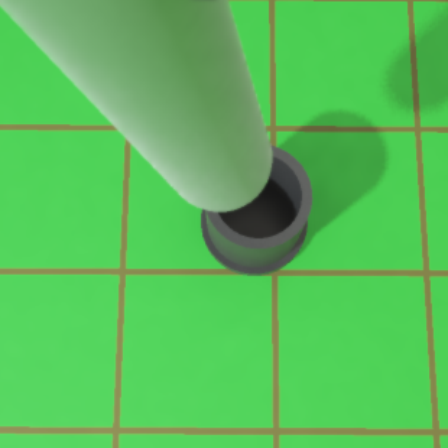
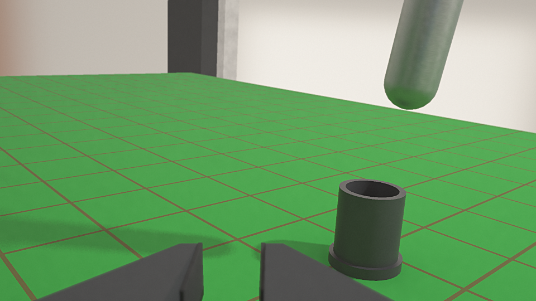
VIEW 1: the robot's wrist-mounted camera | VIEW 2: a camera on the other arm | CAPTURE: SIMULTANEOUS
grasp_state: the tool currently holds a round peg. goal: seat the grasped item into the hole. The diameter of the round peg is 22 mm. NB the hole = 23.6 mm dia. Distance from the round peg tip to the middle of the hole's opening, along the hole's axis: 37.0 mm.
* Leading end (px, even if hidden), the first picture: (226, 171)
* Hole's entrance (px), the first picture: (258, 195)
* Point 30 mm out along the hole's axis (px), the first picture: (263, 162)
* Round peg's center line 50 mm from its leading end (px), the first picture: (180, 91)
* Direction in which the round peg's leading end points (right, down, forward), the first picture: [0.14, 0.20, 0.97]
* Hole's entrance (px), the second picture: (372, 188)
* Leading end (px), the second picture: (404, 108)
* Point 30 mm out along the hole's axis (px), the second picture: (379, 122)
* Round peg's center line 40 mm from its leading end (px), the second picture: (430, 10)
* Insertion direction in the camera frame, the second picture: [-0.05, 0.97, 0.24]
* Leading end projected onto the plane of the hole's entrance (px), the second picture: (394, 192)
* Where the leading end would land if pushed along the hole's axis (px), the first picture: (226, 210)
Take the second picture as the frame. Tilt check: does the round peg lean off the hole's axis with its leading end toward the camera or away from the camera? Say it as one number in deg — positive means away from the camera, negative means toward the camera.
+3
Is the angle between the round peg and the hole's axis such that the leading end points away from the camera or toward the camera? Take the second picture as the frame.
Away
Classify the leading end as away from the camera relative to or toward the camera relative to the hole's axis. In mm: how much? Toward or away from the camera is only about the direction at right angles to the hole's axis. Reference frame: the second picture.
Toward, 1.1 mm
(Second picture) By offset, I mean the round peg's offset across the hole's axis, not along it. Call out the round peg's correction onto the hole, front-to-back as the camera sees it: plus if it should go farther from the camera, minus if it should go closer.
+1.1 mm
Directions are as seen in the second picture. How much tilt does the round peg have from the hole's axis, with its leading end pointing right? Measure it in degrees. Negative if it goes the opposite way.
-8
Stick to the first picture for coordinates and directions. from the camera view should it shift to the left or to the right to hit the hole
to the right
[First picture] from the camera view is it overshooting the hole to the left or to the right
to the left
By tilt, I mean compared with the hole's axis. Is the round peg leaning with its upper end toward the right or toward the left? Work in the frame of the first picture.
Its upper end is leaning toward the left.
